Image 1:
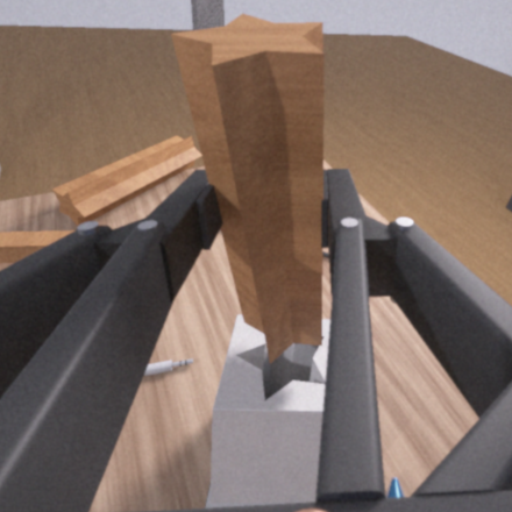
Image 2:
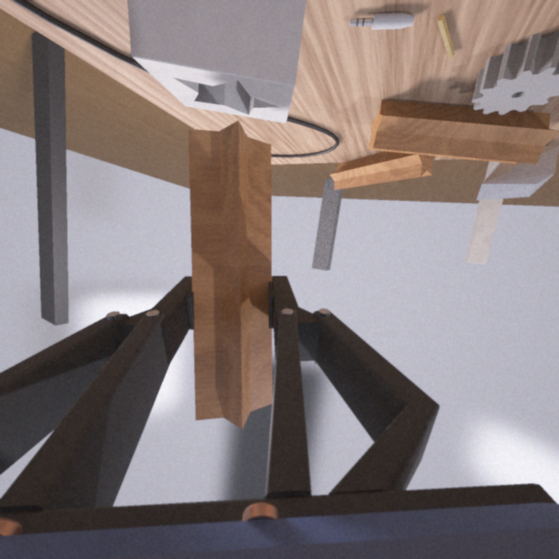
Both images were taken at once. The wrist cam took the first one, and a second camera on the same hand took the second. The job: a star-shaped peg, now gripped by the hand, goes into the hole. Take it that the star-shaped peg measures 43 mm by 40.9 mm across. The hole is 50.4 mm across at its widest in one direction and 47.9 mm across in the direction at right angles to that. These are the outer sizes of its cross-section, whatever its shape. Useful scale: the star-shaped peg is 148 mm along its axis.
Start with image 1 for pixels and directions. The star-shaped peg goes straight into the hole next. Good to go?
Not yet. Tilt the star-shaped peg's tail end 6.4° right and 18.2° away from the camera, pivoting on its tip. Move the star-shaped peg 5.5 mm towards the camera. Then slide it straight in.

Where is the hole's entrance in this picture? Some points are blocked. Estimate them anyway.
x=285, y=357

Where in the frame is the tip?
x=287, y=321

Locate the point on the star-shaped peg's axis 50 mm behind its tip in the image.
x=280, y=262

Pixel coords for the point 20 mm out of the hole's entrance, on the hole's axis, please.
x=289, y=327

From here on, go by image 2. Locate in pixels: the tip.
x=230, y=143

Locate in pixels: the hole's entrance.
x=228, y=98

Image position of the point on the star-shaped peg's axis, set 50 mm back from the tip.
x=231, y=235

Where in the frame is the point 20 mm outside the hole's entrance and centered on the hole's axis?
x=226, y=143

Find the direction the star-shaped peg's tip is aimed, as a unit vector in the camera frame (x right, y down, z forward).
[0.00, -1.00, -0.06]

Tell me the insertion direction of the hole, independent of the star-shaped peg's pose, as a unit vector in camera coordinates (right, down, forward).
[0.14, -0.92, -0.36]

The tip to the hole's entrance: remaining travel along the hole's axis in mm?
18.8 mm

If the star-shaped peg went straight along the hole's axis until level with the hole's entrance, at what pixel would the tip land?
x=232, y=102

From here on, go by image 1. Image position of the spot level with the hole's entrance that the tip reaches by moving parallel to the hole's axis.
x=284, y=348

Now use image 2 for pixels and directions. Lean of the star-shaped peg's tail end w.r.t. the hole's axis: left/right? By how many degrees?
Right, 3.8°

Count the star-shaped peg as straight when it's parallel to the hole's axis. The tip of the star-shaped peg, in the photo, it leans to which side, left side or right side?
left
